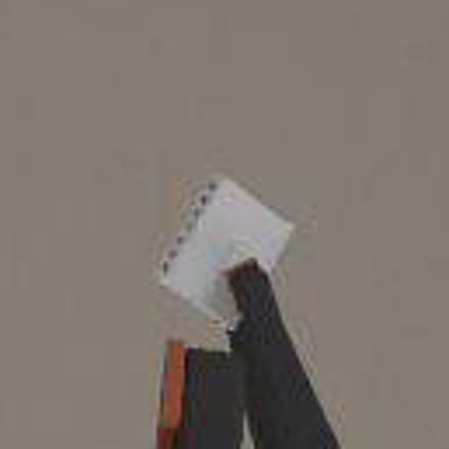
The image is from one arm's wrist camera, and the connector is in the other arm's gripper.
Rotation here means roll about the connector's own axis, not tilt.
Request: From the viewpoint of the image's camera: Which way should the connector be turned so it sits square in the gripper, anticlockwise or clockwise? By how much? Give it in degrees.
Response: 17° clockwise
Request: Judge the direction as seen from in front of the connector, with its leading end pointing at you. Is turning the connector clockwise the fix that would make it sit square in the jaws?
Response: yes
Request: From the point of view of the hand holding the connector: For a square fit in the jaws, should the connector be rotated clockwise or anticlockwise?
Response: anticlockwise
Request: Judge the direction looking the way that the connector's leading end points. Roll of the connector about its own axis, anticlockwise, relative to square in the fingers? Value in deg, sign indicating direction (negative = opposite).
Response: -17
